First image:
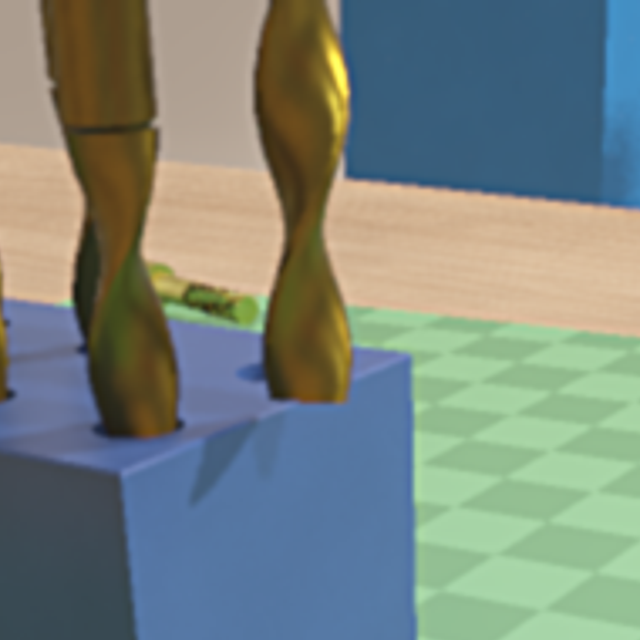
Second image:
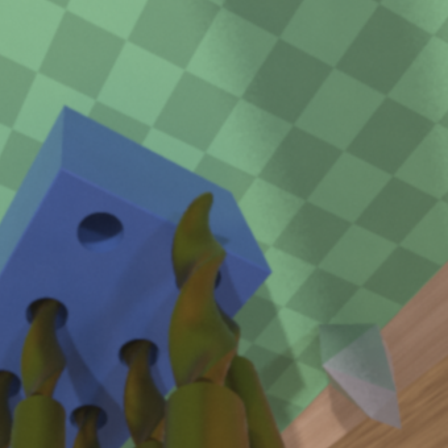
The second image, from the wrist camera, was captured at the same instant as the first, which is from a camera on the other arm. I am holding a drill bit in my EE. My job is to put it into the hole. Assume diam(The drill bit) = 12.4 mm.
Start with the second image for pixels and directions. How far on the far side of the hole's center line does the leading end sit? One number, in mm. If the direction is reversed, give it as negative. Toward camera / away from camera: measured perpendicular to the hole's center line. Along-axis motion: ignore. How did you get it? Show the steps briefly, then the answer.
The second image: leading end at (197, 210), hole at (100, 232)
The first image: leading end at (308, 400), hole at (278, 371)
Let g be the gap along the axis, d the offset away from the second image's camera, and s the offset to the right in the second image
s ≈ 25.9 mm
In the second image it looks -3.8 mm out along the axis: 0.5 g + 0.86 d - 0.14 s = -3.8
In the first image it looks -4.0 mm out along the axis: 0.97 g - 0.02 d - 0.25 s = -4.0
Solving: g = 2.5 mm, d = -1.7 mm
Answer: -1.7
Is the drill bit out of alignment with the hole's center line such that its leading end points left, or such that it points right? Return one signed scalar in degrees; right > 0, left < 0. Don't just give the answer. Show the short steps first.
Leading end at (197, 210)
50 mm back along its center line: (201, 334)
If it were straight, that would be at (245, 336)
The difference has a component of 42.2 px left
At about 5.52 px/mm, that's 42.2 / 5.52 = 7.6 mm
Its back end leans asin(7.6 / 50) = 9° that way, so its leading end points right
Answer: +9
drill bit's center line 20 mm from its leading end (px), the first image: (304, 241)
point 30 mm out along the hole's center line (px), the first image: (266, 151)
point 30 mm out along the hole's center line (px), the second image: (105, 298)
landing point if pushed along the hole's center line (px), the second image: (195, 206)
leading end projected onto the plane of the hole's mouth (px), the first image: (308, 419)
